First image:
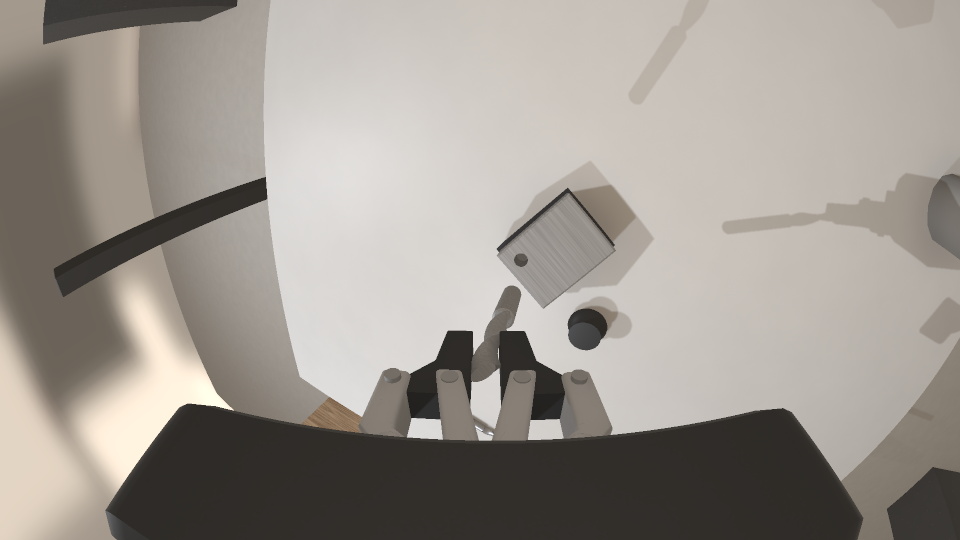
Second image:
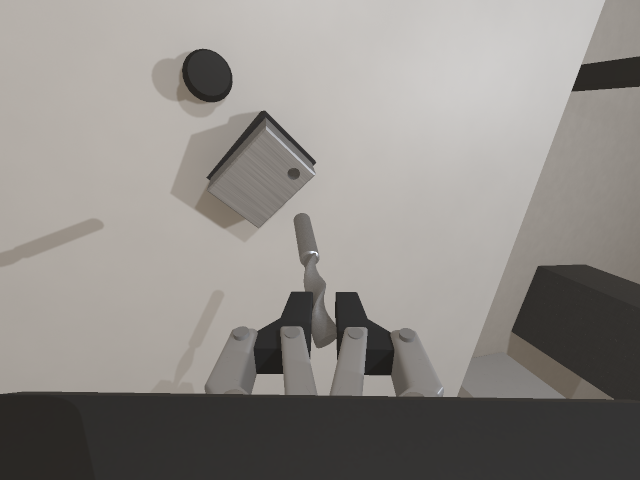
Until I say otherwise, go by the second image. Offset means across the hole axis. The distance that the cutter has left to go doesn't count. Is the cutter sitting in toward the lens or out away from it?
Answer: in
